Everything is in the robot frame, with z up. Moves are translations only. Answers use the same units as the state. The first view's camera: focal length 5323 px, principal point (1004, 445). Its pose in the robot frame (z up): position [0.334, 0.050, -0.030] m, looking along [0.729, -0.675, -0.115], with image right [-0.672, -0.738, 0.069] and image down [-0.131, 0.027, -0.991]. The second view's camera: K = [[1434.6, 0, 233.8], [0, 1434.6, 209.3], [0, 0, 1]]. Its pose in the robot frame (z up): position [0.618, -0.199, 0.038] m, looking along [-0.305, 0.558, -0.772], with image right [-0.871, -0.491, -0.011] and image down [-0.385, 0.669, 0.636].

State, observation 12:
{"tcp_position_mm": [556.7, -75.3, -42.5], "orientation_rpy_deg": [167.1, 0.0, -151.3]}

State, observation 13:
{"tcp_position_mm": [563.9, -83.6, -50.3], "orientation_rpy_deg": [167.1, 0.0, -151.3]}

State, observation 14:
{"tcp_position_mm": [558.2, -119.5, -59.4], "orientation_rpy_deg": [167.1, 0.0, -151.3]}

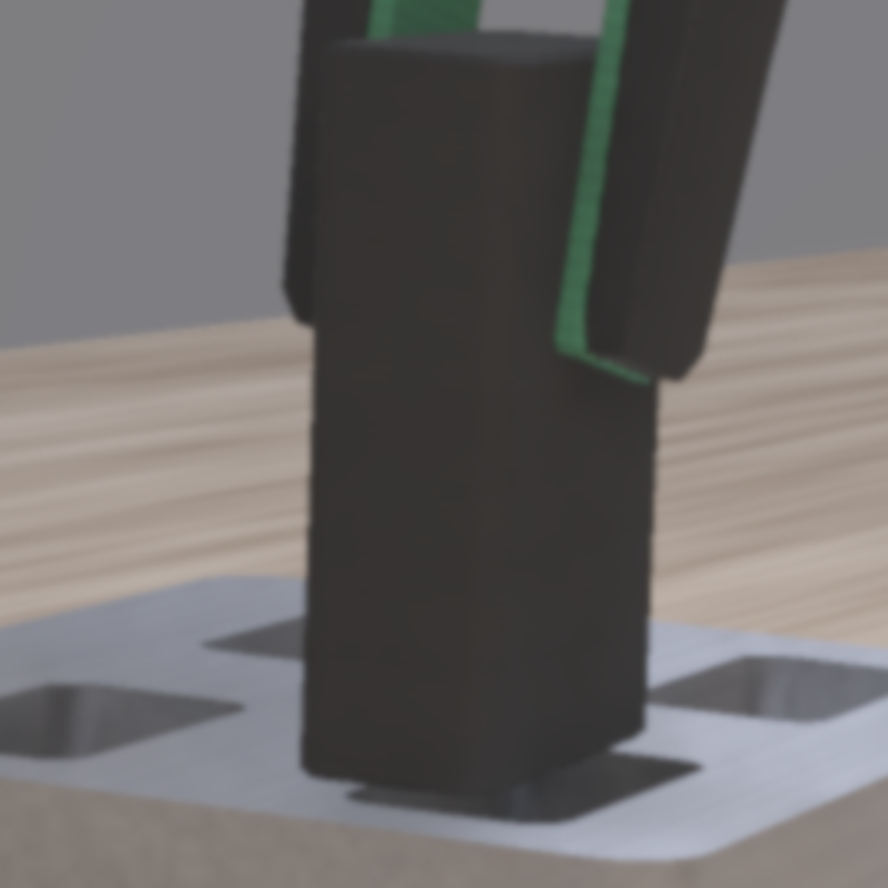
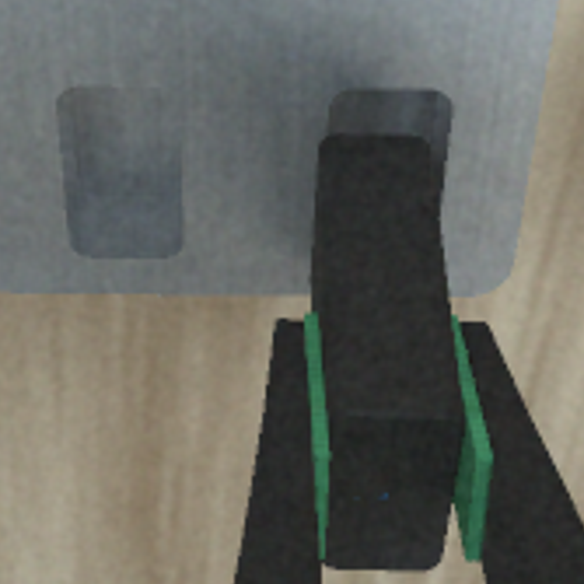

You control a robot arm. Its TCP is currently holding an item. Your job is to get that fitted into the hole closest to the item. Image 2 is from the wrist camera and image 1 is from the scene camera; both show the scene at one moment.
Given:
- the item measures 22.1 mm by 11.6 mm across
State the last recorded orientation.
[167.1, 0.0, -151.3]
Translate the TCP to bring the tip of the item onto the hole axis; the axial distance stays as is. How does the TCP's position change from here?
[0.2, -3.8, 0.0]
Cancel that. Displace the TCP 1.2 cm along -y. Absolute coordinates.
[558.2, -131.5, -59.4]
